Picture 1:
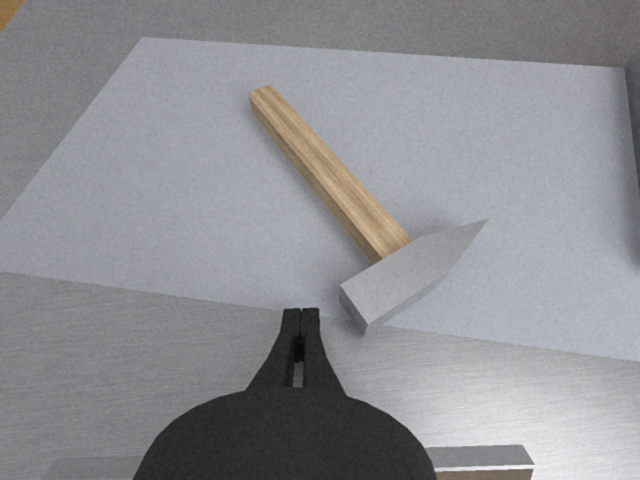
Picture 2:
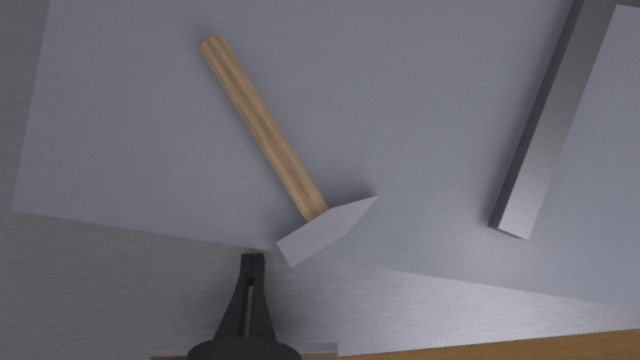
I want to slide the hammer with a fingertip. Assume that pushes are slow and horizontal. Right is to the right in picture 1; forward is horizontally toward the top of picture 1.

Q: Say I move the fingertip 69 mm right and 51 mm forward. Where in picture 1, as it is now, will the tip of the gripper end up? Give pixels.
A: (434, 224)

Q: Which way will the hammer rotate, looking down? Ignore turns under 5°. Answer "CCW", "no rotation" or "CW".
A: CW

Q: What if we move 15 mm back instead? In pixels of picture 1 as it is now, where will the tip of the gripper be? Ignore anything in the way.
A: (301, 355)

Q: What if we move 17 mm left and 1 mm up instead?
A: (264, 320)

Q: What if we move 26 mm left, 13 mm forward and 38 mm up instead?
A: (225, 257)

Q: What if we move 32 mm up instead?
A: (296, 295)
